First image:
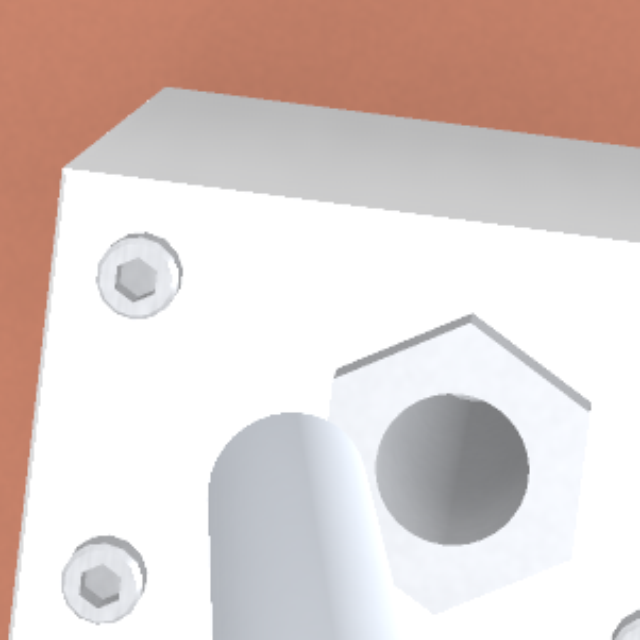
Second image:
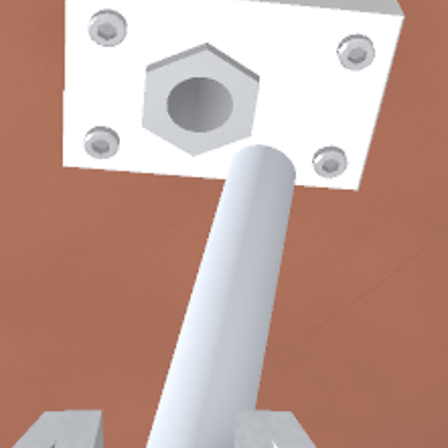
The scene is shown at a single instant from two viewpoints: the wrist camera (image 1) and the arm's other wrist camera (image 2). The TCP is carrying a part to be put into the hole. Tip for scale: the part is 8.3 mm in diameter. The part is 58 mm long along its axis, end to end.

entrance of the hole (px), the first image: [452, 469]
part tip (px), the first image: [287, 489]
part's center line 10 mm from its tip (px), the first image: [298, 570]
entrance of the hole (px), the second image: [199, 105]
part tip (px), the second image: [262, 172]
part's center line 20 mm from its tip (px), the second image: [233, 295]
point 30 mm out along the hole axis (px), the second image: [197, 274]
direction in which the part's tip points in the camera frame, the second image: [0.19, -0.48, 0.86]
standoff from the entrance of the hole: 11 mm
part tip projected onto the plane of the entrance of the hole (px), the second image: [257, 122]
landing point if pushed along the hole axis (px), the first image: [316, 419]
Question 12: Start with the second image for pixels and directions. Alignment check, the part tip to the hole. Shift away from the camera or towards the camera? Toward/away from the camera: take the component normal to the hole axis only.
towards
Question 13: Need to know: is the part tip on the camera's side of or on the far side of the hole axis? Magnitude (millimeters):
3 mm to the far side
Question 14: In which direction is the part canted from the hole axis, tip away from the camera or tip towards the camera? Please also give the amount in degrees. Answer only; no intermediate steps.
1° away
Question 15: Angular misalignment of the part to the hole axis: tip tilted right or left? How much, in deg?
12° right
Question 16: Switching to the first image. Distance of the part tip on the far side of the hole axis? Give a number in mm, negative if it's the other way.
0
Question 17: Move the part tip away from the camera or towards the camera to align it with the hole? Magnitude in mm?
0 mm
